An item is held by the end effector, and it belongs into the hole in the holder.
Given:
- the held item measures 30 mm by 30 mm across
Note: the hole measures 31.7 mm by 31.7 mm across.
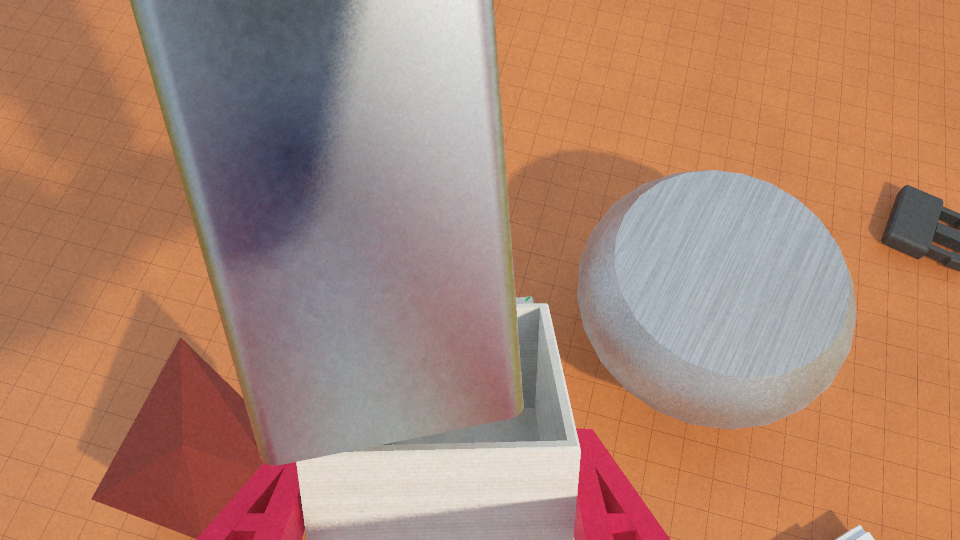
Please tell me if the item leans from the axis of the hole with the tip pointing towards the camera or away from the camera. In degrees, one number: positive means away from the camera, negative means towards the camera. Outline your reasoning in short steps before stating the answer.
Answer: If it were straight, the item would be seen about 55° from end-on
It's seen about 55° from end-on
Its back end leans 55 - 55 = 0°
Answer: 0
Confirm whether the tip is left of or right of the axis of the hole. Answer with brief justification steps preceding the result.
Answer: Tip at (383, 364), hole at (439, 368)
Gap along the axis ≈ 7.0 mm
Pushed straight in, it lands at (386, 408)
Its miss has a component of 54.6 px left
Scale that way ≈ 7.42 px/mm
Offset = 54.6 / 7.42 = 7.4 mm
Answer: Left
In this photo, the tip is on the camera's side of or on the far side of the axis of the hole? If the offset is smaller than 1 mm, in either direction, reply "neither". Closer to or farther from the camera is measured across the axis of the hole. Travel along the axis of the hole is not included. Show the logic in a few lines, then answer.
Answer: Tip at (383, 364), hole at (439, 368)
Gap along the axis ≈ 7.0 mm
Pushed straight in, it lands at (386, 408)
Its miss has a component of 37.3 px towards the camera
Scale that way ≈ 4.48 px/mm
Offset = 37.3 / 4.48 = 8.3 mm
Answer: Camera's side
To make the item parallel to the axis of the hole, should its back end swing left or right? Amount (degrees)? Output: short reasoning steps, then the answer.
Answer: Tip at (383, 364)
30 mm back along its center line: (344, 140)
If it were straight, that would be at (369, 138)
The difference has a component of 25.3 px left
At about 9.28 px/mm, that's 25.3 / 9.28 = 2.7 mm
Its back end leans asin(2.7 / 30) = 5° that way, so its tip points right
Answer: 5 degrees right
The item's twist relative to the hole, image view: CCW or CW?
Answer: CCW
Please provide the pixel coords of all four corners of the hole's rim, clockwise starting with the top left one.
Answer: (338, 310), (539, 307), (567, 440), (309, 446)
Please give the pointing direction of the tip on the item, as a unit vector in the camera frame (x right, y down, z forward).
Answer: [0.08, 0.87, 0.49]
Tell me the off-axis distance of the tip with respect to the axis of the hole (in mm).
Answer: 11.1
